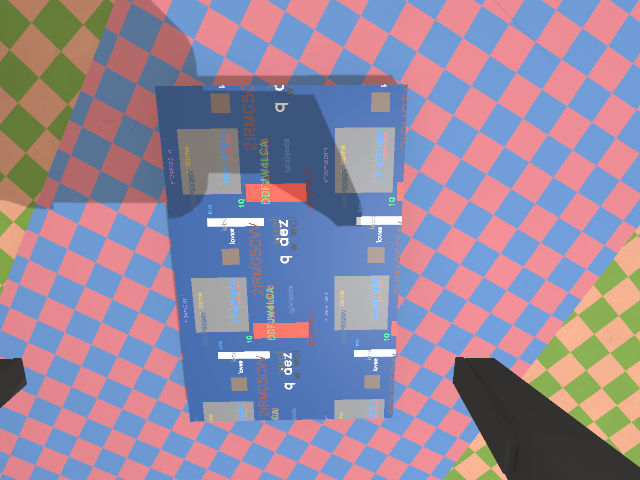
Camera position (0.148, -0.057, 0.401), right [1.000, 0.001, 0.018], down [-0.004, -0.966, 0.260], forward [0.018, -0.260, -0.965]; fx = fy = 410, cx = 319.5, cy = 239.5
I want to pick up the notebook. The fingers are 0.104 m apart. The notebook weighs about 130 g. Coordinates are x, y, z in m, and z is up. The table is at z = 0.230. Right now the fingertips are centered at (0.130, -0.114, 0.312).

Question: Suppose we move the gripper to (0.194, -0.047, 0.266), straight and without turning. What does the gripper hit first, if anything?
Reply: Nothing

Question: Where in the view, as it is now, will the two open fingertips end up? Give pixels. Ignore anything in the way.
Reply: (292, 94) and (621, 97)

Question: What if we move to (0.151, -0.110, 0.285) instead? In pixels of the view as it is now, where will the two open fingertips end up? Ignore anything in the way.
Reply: (153, 309) and (493, 309)

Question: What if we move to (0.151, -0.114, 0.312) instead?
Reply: (112, 369) and (536, 368)
